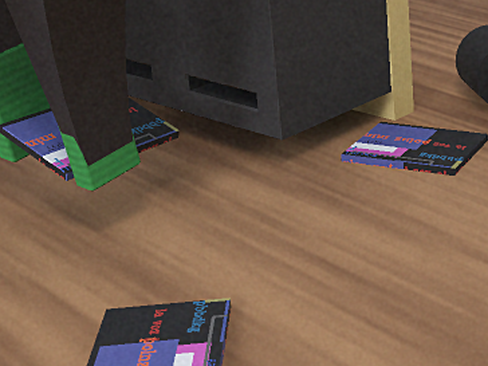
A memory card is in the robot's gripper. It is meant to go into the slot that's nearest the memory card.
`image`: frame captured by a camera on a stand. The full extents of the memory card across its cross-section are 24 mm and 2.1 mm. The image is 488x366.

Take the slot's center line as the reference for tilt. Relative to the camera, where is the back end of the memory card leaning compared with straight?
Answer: Toward the camera
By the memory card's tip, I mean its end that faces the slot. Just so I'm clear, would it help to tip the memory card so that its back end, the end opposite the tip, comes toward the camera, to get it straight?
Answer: No
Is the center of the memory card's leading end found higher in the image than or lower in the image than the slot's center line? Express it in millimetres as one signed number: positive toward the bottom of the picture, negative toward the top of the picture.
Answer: -2.1
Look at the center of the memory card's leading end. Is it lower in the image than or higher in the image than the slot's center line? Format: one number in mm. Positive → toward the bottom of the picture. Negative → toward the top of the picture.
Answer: -2.1
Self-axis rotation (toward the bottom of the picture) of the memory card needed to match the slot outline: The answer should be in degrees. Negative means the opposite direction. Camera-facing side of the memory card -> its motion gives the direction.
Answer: -16.4
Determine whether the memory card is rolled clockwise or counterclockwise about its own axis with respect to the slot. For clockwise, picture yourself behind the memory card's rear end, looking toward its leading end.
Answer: clockwise
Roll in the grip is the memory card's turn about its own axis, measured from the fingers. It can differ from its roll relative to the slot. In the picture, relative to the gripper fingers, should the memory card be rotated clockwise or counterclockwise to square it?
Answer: It should be rotated counterclockwise.
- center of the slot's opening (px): [220, 92]
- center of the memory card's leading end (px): [146, 111]
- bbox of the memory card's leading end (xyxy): [113, 87, 179, 137]
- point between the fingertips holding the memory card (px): [69, 160]
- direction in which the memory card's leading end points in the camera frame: [0.55, -0.27, 0.79]
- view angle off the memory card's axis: 54.3°
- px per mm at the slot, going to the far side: 2.4
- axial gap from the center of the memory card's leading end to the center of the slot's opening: 22.5 mm
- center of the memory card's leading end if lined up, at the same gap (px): [150, 119]
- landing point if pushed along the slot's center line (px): [216, 85]
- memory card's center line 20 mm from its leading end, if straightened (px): [75, 138]
